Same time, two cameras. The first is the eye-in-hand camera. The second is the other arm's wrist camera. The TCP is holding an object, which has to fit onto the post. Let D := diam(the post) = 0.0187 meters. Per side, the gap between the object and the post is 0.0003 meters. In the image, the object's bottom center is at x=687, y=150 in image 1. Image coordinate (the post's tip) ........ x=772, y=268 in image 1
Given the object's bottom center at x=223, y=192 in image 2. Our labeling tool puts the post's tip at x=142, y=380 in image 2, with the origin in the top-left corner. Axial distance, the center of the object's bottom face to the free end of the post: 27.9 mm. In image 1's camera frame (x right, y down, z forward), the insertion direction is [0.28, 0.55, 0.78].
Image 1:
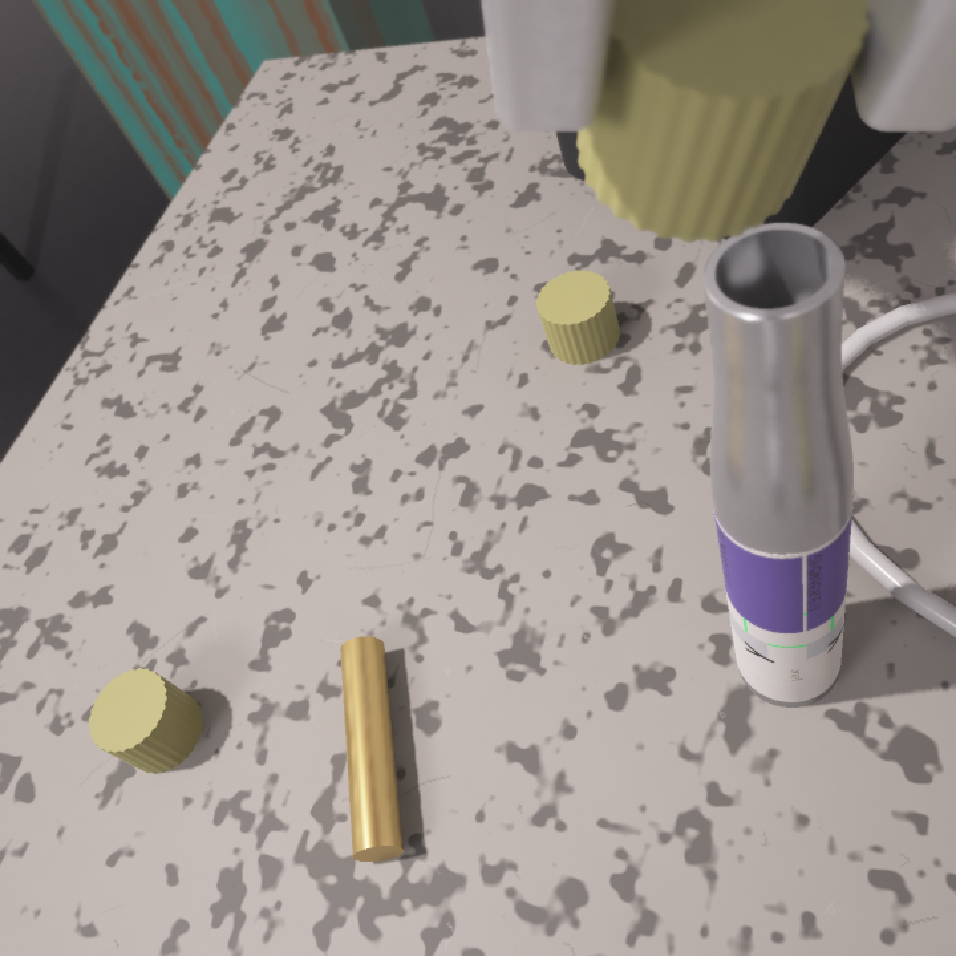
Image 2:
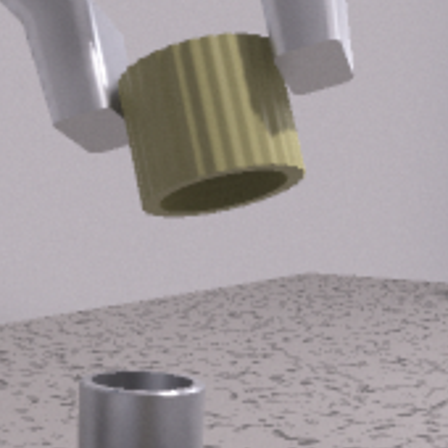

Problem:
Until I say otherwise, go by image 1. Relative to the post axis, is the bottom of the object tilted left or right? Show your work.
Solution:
Bottom at x=687, y=150
10 mm back along its center line: x=708, y=80
If it were straight, that would be at x=677, y=69
The difference has a component of 30.4 px right
At about 10.25 px/mm, that's 30.4 / 10.25 = 3.0 mm
Its tail end leans asin(3.0 / 10) = 17° that way, so its bottom points left
=> left
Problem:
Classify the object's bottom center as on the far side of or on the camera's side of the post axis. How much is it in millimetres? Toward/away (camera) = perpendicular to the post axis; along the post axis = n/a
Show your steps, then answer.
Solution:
Image 1: bottom at x=687, y=150, post at x=772, y=268
Image 2: bottom at x=223, y=192, post at x=142, y=380
Let g be the gap along the axis, d the offset away from image 1's camera, and s the offset to the right in image 1
s ≈ -8.8 mm
In image 1 it looks 13.7 mm out along the axis: 0.72 g + 0.7 d + 0.03 s = 13.7
In image 2 it looks 28.4 mm out along the axis: 0.98 g - 0.17 d + 0.06 s = 28.4
Solving: g = 28.0 mm, d = -8.8 mm
=> camera's side, 8.8 mm
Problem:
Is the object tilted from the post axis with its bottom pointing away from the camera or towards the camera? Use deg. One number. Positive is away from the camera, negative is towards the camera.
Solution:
12
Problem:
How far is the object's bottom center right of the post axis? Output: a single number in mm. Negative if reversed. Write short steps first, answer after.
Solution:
Bottom at x=687, y=150, post at x=772, y=268
Gap along the axis ≈ 27.9 mm
Pushed straight on, it lands at x=708, y=322
Its miss has a component of 67.8 px left
Scale that way ≈ 7.68 px/mm
Offset = 67.8 / 7.68 = 8.8 mm
=> -8.8
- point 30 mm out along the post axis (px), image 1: x=764, y=71
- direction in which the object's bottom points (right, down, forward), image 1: [0.00, 0.38, 0.93]
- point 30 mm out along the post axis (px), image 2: x=148, y=176
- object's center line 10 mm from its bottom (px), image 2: x=209, y=128
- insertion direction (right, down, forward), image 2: [-0.02, 0.99, 0.13]
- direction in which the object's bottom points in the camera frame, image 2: [0.17, 0.97, -0.17]
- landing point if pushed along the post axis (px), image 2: x=216, y=376
